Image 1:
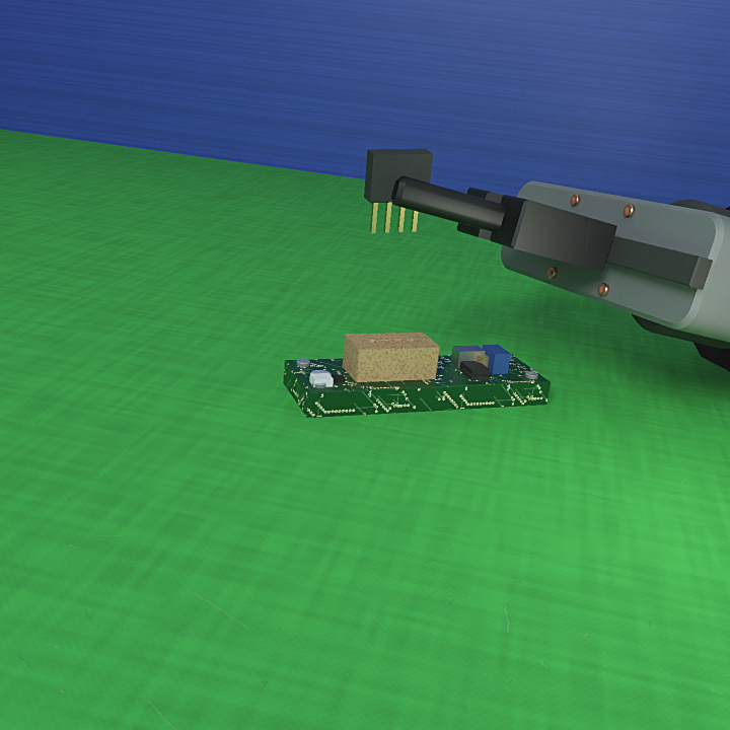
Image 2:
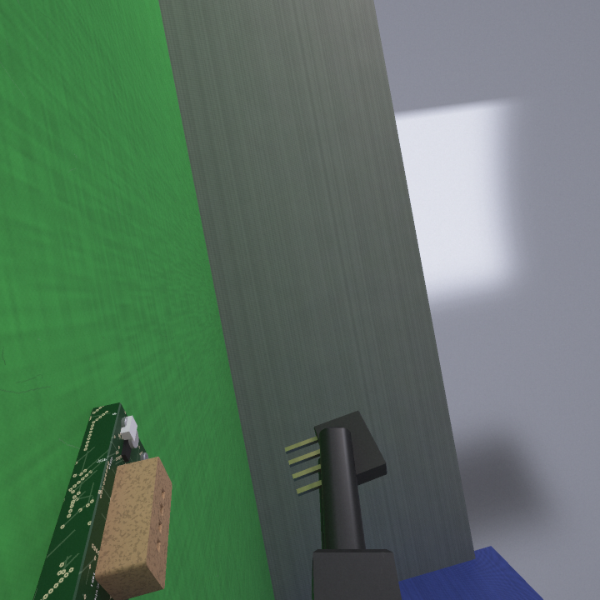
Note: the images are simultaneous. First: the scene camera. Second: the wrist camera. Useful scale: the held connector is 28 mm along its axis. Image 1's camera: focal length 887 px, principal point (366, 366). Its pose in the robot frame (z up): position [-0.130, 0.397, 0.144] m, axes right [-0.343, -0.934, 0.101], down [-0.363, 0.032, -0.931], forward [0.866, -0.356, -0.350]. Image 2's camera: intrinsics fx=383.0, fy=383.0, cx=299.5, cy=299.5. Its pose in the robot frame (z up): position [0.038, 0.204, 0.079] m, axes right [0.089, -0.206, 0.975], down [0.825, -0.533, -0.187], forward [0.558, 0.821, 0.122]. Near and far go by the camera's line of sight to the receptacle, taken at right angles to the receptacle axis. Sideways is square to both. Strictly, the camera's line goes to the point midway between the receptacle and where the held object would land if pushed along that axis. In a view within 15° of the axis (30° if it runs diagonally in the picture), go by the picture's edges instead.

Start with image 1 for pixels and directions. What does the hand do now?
Swing the held connector's tail end 7 deg away from the camera, pivoting on its tip. Shift the held connector 4.3 mm right and 1.8 mm away from the camera. Then push it straight in.
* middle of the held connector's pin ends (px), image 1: (393, 231)
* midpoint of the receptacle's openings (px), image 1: (392, 340)
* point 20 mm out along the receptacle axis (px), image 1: (398, 288)
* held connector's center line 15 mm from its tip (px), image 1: (396, 189)
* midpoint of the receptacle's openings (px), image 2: (161, 517)
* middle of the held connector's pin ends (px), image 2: (291, 470)
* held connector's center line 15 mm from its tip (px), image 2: (334, 454)
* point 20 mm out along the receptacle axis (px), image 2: (228, 500)
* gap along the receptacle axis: 40.5 mm
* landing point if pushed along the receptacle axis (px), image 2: (162, 502)
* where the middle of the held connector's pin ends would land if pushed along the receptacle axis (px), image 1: (380, 340)
